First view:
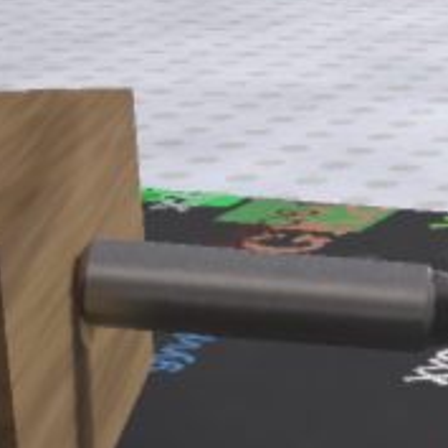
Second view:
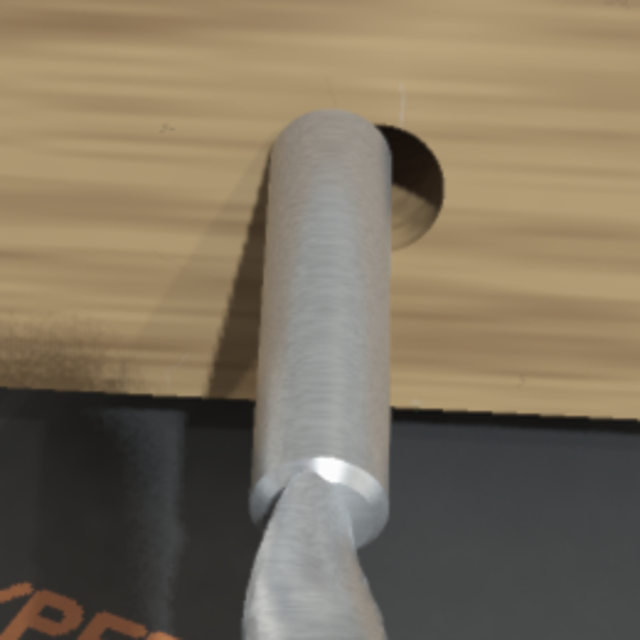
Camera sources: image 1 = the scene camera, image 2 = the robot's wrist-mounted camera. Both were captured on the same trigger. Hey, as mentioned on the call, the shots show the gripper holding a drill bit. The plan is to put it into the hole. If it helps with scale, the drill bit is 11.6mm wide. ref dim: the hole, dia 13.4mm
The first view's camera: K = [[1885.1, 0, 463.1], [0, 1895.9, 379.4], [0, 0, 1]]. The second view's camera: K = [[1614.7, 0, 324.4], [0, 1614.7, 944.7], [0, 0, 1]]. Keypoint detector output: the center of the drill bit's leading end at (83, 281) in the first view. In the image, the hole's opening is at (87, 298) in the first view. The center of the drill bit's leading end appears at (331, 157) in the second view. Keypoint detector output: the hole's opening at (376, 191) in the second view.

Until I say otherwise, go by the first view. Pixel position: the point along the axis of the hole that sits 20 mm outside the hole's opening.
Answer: (237, 294)
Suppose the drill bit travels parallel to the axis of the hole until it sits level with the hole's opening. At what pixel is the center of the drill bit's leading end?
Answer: (78, 281)
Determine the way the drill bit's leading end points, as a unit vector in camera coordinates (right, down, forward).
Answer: [-1.00, -0.08, -0.05]
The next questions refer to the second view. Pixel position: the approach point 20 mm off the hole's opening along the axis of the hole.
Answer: (373, 315)
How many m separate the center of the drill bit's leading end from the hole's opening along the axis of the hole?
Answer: 0.0007 m
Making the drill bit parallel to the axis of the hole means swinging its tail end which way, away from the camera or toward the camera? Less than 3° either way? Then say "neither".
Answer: Toward
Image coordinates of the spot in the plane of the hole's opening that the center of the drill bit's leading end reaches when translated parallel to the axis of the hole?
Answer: (331, 153)
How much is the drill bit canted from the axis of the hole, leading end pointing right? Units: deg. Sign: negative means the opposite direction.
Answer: 0
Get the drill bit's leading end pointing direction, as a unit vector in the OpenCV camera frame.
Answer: [0.02, -0.88, 0.47]
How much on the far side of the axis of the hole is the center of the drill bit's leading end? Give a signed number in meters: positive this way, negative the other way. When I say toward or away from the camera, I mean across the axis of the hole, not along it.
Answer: -0.0037
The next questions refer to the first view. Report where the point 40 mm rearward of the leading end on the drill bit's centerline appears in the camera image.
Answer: (389, 306)
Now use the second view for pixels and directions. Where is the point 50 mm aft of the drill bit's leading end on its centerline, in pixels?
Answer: (317, 560)
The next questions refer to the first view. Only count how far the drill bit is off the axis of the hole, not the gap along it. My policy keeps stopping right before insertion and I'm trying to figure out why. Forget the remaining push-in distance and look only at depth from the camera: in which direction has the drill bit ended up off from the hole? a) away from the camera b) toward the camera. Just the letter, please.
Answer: b
